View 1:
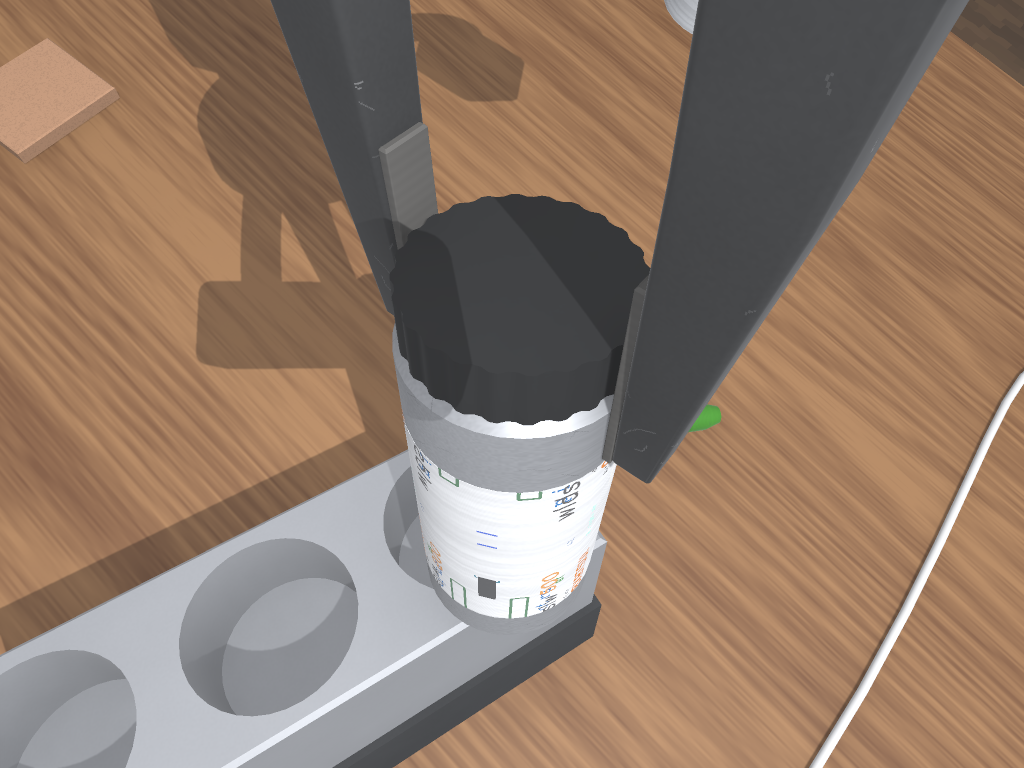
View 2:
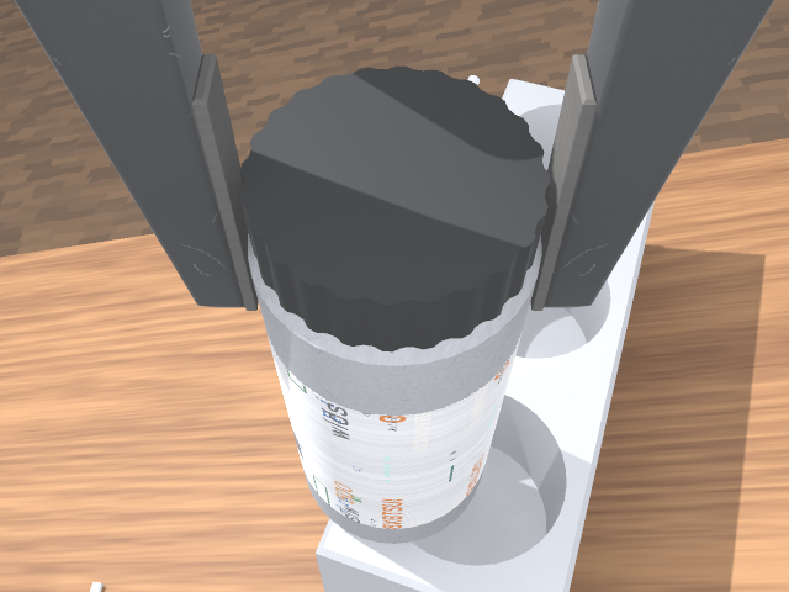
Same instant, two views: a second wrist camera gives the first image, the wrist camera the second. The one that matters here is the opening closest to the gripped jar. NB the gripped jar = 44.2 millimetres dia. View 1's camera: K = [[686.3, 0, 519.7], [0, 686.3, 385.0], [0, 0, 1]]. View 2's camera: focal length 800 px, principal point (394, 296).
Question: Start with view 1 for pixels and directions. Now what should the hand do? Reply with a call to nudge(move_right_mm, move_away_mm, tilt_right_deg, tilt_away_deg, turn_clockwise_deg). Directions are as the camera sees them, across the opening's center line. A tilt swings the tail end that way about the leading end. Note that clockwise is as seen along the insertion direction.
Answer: nudge(-11.3, 15.8, -2, -3, 0)
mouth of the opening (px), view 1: (463, 514)
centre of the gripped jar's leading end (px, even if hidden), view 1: (507, 557)
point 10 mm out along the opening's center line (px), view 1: (460, 498)
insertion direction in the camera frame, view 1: [0.00, 0.58, 0.81]
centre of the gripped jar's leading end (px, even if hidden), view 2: (393, 455)
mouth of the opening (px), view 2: (471, 470)
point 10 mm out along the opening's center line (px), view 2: (474, 452)
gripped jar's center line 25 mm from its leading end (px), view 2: (393, 414)
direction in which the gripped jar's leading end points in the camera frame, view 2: [0.00, 0.53, 0.85]
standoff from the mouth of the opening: 2.3 mm
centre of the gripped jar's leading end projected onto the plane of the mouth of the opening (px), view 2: (393, 459)
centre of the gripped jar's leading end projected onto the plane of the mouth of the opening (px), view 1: (507, 560)
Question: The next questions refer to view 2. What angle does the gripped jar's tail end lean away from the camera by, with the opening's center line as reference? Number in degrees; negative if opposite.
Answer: -4
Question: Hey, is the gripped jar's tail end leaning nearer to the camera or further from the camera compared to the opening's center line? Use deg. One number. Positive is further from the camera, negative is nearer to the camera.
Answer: -4
